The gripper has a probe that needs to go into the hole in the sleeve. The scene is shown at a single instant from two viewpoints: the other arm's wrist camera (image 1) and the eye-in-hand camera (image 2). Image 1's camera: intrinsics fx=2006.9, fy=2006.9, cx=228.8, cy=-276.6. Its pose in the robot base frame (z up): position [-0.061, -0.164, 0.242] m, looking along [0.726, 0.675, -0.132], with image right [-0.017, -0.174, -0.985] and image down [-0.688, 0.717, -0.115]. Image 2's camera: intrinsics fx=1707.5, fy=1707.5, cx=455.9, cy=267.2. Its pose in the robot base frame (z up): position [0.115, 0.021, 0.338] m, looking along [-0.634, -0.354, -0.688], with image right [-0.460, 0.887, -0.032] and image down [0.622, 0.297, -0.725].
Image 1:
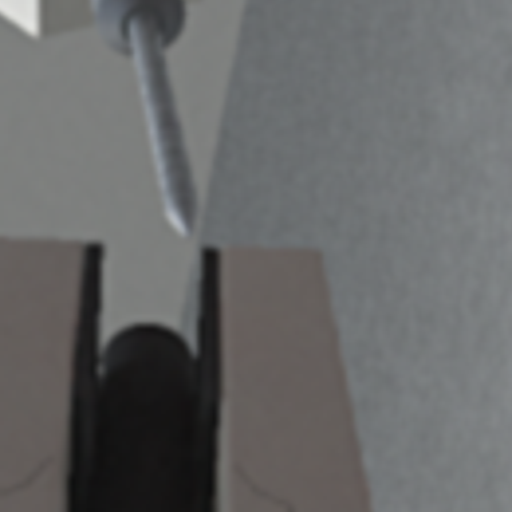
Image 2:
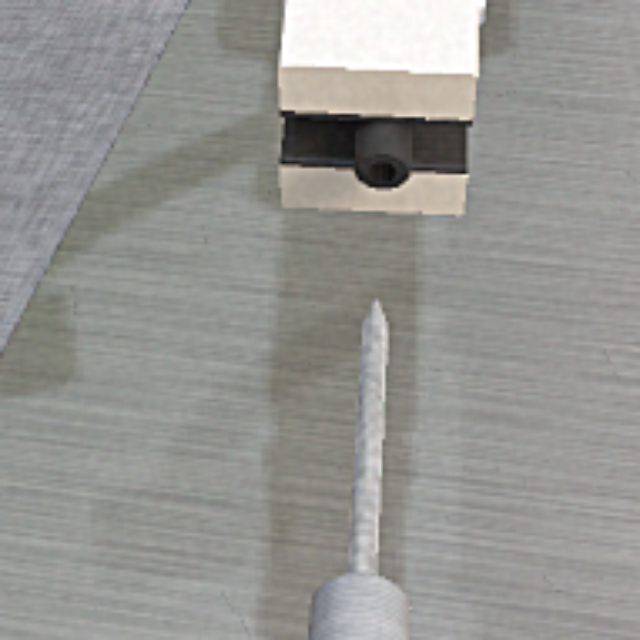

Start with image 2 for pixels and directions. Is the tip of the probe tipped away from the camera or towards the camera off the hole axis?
away

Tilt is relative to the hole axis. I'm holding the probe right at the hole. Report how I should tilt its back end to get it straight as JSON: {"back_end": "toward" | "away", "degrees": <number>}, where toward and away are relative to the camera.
{"back_end": "away", "degrees": 7}

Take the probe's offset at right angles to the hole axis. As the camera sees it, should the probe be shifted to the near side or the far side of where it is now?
the near side
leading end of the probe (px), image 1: [189, 236]
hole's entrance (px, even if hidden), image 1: [147, 359]
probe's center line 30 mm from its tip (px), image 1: [147, 48]
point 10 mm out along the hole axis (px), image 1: [151, 273]
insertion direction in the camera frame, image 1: [0.01, 0.28, -0.96]
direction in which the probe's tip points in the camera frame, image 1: [0.13, 0.28, -0.95]
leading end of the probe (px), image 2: [376, 300]
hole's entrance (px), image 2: [382, 172]
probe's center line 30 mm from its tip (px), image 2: [363, 543]
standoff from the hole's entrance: 15.0 mm
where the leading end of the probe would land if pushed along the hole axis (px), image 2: [381, 189]
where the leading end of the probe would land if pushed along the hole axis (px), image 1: [187, 361]

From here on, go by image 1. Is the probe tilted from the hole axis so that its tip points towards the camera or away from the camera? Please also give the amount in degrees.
0°

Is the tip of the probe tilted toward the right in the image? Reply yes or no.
yes

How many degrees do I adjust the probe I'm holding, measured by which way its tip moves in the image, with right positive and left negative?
-7°
